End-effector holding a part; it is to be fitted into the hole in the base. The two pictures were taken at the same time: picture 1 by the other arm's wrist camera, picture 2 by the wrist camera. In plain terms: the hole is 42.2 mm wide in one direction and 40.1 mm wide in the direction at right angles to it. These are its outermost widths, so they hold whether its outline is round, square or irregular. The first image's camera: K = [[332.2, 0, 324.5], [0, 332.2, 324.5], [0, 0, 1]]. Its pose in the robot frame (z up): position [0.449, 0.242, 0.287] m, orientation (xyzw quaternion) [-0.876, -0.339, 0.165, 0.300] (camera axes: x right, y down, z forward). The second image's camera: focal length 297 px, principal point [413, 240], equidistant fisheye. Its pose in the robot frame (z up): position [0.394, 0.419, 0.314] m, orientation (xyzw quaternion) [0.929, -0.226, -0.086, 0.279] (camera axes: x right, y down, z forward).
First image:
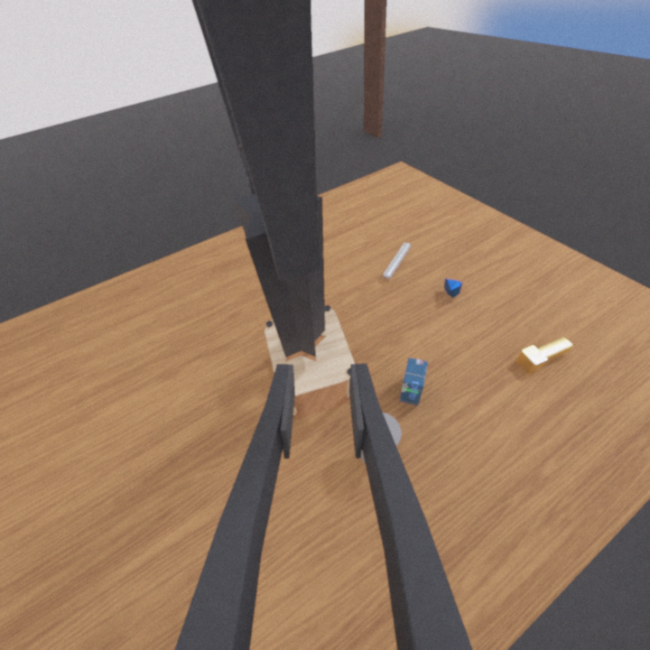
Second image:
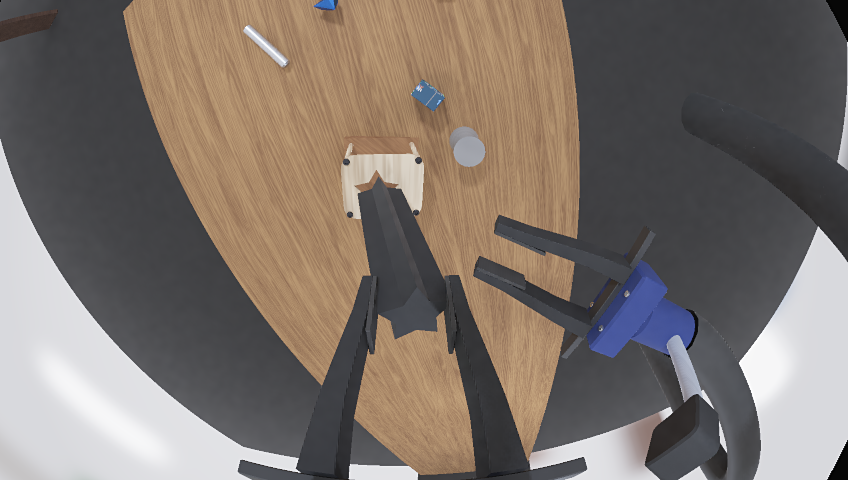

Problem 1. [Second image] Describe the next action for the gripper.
Tilt the part's tail end 6° to the left, pivoting on its tip. Turn it 2° clockwise, as seen from its tail end. Shift the part 3 mm to the left. Then guide it straight in.
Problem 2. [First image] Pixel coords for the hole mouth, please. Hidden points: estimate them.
[302, 342]
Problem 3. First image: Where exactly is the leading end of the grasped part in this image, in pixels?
[301, 338]
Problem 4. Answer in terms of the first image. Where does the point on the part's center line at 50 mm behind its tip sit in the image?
[295, 309]
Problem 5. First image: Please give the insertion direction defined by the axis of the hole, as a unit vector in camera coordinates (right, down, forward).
[0.04, 0.52, 0.85]
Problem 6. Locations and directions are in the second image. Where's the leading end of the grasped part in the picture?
[379, 197]
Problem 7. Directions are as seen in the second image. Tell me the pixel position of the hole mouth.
[376, 191]
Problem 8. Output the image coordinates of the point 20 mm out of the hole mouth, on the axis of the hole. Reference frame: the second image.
[377, 201]
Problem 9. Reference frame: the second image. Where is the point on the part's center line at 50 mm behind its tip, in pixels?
[388, 225]
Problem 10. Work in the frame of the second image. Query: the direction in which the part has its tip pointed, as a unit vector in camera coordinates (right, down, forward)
[-0.22, -0.55, 0.81]
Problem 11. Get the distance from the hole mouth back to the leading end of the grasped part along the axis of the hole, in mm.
13 mm
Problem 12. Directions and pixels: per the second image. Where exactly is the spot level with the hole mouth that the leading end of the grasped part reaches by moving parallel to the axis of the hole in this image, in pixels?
[379, 191]
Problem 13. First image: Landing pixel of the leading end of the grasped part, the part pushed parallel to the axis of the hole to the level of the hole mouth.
[302, 345]
